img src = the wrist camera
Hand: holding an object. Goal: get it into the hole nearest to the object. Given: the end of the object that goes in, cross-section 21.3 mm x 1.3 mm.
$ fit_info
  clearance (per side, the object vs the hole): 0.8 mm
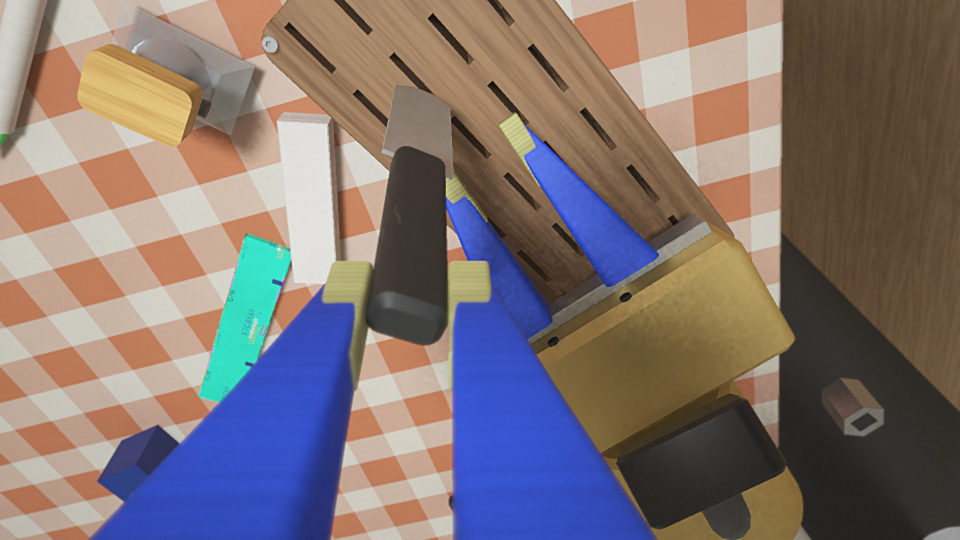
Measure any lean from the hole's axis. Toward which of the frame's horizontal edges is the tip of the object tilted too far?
Toward the top edge
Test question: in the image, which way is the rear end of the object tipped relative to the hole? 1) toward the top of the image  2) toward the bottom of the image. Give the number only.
2
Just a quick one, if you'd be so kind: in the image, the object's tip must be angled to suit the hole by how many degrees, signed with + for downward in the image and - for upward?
+2°
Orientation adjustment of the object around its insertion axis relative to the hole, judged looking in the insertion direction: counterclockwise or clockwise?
clockwise
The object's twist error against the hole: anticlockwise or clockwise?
The twist error is anticlockwise.
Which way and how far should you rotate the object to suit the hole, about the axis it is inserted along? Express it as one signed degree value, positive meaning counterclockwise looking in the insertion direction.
-24°
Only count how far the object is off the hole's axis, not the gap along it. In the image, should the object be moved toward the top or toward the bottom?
Top
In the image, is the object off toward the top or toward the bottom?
Bottom
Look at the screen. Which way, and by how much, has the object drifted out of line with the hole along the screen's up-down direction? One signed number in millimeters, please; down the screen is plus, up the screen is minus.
+3 mm
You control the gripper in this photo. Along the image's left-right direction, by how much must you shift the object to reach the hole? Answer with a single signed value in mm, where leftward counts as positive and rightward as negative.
+4 mm
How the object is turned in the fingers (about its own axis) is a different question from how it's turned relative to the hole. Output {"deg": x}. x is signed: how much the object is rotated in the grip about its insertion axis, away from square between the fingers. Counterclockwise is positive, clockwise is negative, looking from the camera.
{"deg": -23}
